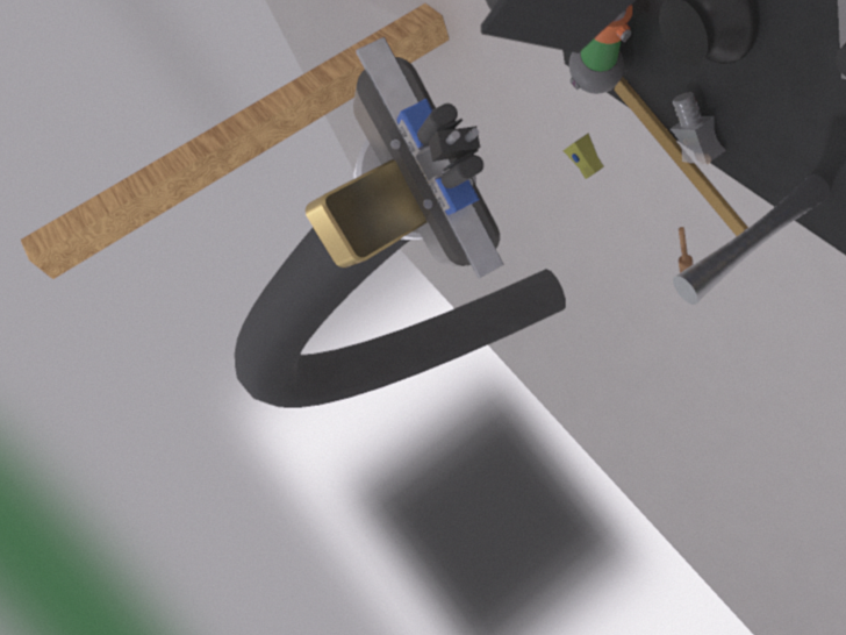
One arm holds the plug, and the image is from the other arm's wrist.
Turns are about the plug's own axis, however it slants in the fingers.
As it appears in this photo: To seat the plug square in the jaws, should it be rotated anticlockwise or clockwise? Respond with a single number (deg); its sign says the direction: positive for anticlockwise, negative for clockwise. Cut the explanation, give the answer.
18
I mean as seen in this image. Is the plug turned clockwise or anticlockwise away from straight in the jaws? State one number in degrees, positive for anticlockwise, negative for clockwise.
-18
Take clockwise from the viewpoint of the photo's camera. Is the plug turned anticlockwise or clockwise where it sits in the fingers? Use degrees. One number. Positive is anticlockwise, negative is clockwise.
-18
